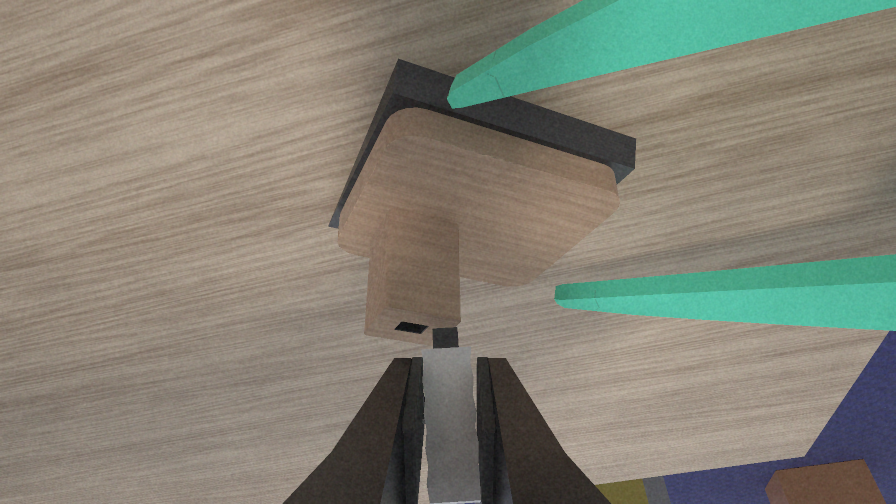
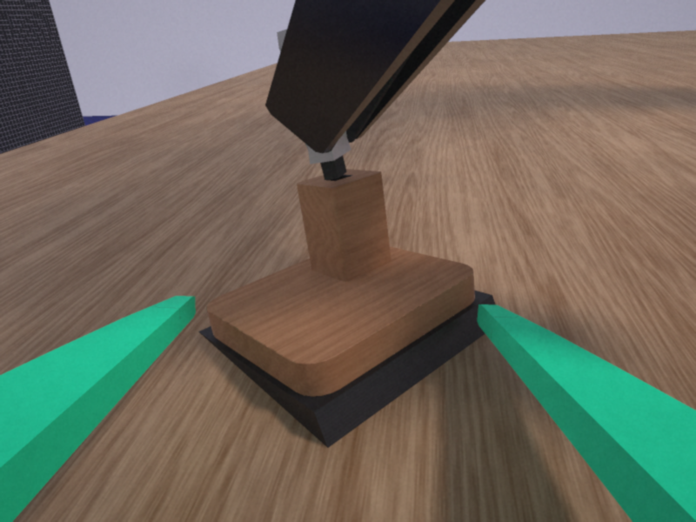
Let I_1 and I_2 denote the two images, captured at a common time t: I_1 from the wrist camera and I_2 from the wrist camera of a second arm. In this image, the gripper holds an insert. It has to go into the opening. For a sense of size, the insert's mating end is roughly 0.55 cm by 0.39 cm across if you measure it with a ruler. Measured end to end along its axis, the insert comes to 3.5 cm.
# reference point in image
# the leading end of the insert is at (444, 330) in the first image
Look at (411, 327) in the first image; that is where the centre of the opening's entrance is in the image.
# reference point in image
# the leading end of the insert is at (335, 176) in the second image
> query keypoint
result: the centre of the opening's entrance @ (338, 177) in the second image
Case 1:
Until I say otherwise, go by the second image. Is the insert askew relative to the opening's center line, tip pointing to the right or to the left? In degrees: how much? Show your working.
Tip at (335, 176)
10 mm back along its center line: (326, 137)
If it were straight, that would be at (330, 136)
The difference has a component of 4.0 px to the left
At about 4.05 px/mm, that's 4.0 / 4.05 = 1.0 mm
Its back end leans asin(1.0 / 10) = 6° that way, so its tip points to the right
Answer: Right, 6 deg
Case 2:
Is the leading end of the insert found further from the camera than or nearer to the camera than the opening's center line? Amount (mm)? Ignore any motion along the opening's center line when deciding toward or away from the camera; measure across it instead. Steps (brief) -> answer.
The second image: tip at (335, 176), opening at (338, 177)
The first image: tip at (444, 330), opening at (411, 327)
Let g be the gap along the axis, d the offset away from the second image's camera, and s the offset to the right in the second image
s ≈ -0.6 mm
In the second image it looks 0.5 mm out along the axis: 0.98 g + 0.2 d = 0.5
In the first image it looks 7.4 mm across the axis (right is positive): -0.86 d - 0.51 s = 7.4
Solving: g = 2.2 mm, d = -8.2 mm
Answer: Nearer, 8.2 mm
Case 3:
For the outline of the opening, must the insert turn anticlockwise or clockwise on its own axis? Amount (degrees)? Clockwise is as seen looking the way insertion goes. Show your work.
Across its tip, its midline runs from (329, 177) to (342, 175)
Matched to the opening, that would run from (331, 176) to (340, 176)
So it's rolled about 25° anticlockwise
Answer: Clockwise, 25 deg
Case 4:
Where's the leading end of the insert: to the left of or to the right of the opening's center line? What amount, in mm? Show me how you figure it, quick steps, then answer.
Tip at (335, 176), opening at (338, 177)
Gap along the axis ≈ 2.1 mm
Pushed straight in, it lands at (337, 184)
Its miss has a component of 2.4 px to the left
Scale that way ≈ 3.79 px/mm
Offset = 2.4 / 3.79 = 0.6 mm
Answer: Left, 0.6 mm
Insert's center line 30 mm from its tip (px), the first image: (453, 475)
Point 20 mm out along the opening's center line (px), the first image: (409, 415)
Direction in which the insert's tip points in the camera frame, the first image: [-0.06, -0.89, 0.44]
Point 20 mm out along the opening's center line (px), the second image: (327, 101)
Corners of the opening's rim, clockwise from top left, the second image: (324, 179), (341, 174), (352, 175), (335, 181)
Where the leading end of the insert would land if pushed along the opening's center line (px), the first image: (444, 321)
